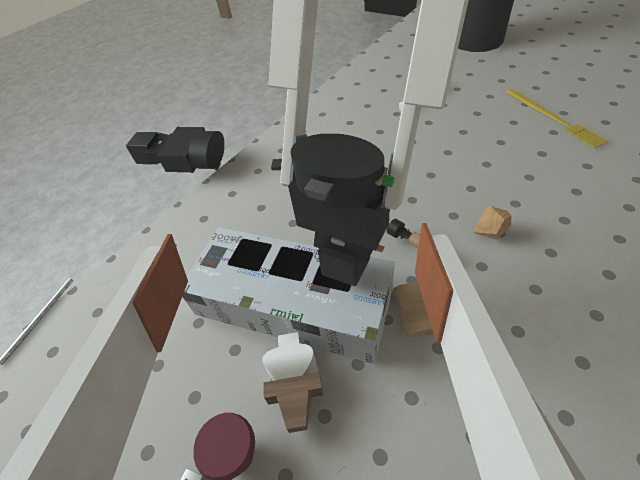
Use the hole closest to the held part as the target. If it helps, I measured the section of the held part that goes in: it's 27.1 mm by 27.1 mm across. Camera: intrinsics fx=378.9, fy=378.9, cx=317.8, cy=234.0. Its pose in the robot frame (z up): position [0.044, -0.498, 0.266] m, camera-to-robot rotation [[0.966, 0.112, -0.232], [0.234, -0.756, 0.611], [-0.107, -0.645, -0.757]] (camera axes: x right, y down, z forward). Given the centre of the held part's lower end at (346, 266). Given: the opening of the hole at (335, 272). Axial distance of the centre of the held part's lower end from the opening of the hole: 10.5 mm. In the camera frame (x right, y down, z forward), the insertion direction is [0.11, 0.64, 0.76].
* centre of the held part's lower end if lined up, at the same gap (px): (334, 264)
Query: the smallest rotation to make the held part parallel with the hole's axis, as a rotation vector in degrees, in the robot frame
[0, 0, 0]
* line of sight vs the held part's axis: 35°
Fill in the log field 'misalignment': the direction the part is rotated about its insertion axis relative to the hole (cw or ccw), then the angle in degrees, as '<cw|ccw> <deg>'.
cw 8
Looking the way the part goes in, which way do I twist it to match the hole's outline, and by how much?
Counterclockwise, 8°
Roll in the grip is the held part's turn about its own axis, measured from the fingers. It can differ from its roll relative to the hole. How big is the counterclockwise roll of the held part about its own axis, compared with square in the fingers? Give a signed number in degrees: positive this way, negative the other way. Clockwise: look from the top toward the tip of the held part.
-3
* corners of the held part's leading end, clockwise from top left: (337, 248), (369, 258), (355, 286), (322, 274)
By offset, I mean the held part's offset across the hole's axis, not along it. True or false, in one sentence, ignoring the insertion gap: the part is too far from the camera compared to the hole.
False, it is not too far from the camera.
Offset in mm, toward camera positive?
3.2 mm
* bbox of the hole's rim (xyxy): [311, 254, 359, 292]
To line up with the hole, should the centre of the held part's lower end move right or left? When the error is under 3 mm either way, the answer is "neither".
left
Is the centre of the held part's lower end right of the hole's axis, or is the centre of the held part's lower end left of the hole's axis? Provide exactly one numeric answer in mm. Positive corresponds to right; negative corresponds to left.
7.9
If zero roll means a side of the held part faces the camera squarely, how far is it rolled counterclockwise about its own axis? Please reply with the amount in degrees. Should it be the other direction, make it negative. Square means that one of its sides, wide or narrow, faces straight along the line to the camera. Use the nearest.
-28
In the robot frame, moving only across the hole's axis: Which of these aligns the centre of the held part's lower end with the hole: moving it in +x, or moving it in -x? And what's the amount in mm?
8.5 mm -x
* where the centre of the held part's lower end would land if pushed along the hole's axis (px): (346, 275)
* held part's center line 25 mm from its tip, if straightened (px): (344, 245)
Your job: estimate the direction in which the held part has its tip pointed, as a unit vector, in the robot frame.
[0.00, 0.00, -1.00]
